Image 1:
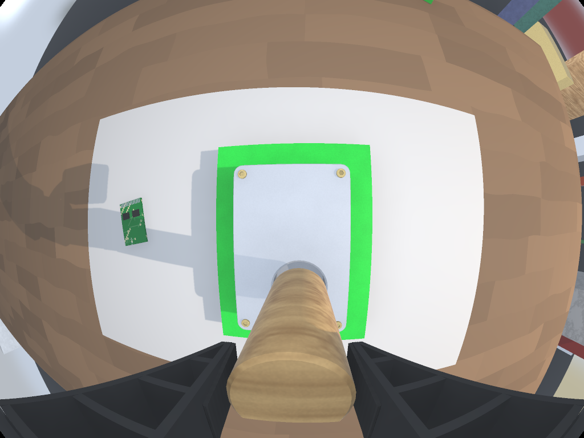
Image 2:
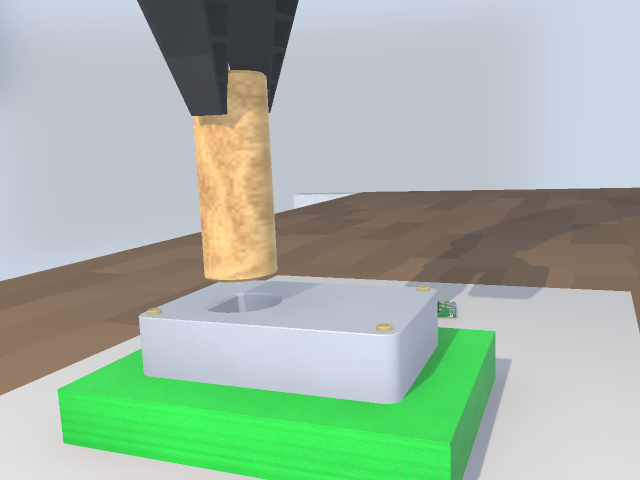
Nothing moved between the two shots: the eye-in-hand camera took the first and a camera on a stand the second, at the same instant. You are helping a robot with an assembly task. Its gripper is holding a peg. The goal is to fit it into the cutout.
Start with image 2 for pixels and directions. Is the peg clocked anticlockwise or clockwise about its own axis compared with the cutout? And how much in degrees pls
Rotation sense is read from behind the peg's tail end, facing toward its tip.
0°

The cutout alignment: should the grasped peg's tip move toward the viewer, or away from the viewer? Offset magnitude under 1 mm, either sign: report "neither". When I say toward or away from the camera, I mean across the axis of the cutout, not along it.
neither

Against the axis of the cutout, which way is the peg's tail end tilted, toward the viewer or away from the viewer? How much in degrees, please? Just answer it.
0°
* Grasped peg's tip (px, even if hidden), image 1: [298, 294]
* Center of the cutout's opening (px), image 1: [299, 288]
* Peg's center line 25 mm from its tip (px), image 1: [297, 313]
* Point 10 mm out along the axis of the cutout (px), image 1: [298, 293]
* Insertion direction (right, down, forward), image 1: [0.05, -0.01, 1.00]
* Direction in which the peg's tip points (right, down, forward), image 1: [0.05, -0.01, 1.00]
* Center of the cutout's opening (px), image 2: [241, 301]
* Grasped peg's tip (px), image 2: [240, 274]
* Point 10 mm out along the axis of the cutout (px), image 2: [240, 277]
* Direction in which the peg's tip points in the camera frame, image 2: [0.04, 0.99, 0.15]
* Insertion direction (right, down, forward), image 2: [0.04, 0.99, 0.15]
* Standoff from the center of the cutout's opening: 11 mm
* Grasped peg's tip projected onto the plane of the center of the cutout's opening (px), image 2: [241, 301]
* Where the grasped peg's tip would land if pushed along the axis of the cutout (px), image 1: [299, 288]

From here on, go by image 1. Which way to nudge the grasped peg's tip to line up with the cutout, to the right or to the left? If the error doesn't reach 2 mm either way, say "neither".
neither
